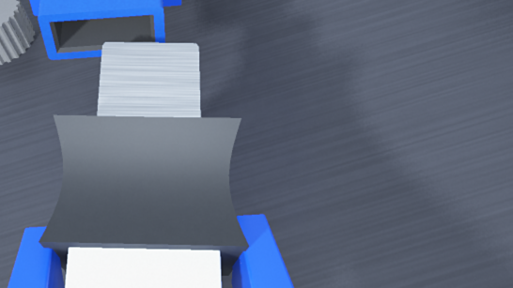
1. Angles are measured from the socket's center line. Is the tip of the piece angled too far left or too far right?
Too far right
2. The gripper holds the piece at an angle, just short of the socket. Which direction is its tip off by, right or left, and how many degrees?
Right, 4.0 degrees
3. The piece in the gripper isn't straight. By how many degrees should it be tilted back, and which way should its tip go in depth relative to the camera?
13.0°, tip away from the camera
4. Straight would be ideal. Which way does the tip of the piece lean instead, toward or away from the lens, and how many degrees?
Toward the lens, 13.0°
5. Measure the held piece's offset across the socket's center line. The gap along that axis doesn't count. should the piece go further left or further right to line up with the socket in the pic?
further left
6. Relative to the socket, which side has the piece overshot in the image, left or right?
Right
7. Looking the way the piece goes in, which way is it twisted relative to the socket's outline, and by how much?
Clockwise, 2.1°
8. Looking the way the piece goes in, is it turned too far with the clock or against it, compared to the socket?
With it
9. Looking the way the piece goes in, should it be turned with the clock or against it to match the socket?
Against it
